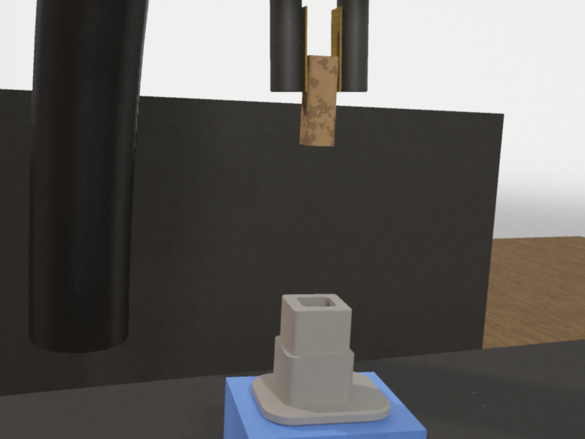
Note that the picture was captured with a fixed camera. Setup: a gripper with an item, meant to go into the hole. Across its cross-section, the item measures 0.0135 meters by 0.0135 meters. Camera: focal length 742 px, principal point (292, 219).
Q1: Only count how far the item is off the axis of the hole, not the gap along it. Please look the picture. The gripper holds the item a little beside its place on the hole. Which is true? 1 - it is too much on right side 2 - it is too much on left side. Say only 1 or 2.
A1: 2
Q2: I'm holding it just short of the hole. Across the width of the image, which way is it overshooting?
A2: To the left.
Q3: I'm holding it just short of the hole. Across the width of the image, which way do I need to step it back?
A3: To the right.
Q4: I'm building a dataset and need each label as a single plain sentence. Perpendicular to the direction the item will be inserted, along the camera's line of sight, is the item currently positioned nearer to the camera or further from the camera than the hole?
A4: It is positioned further from the camera.
